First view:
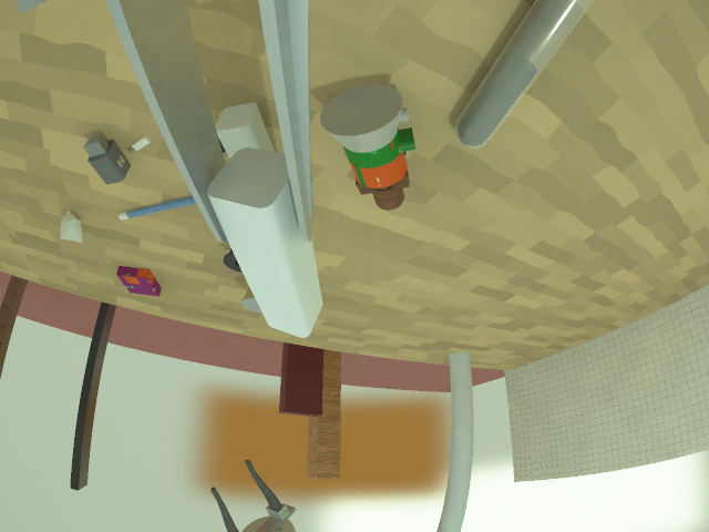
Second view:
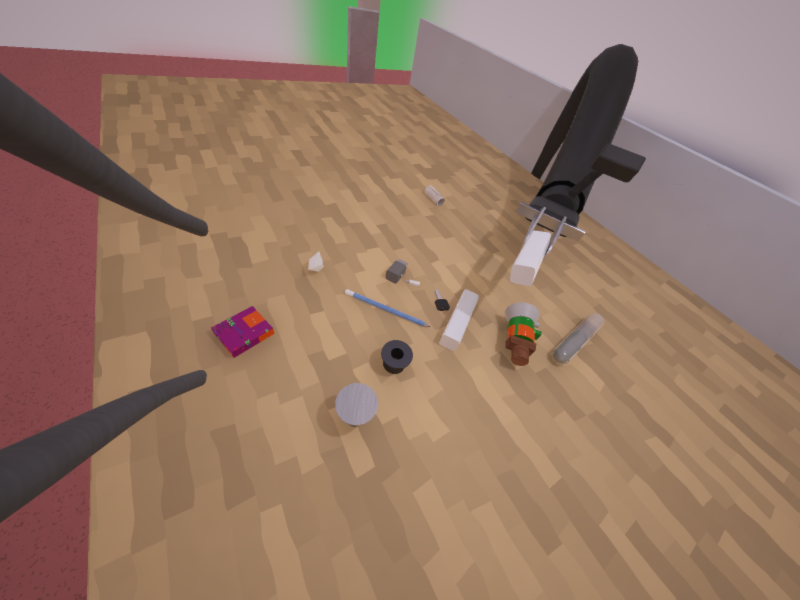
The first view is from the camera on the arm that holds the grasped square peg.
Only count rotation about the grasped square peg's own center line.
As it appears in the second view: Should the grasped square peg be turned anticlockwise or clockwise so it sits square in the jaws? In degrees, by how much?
Clockwise, 19.1°
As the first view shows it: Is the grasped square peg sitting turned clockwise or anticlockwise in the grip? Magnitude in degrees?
Clockwise, 19.1°
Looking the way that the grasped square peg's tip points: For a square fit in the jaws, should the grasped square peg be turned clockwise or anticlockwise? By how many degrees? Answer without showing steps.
Anticlockwise, 19.1°
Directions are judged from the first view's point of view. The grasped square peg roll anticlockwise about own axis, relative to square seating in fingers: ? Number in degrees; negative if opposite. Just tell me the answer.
-19.1
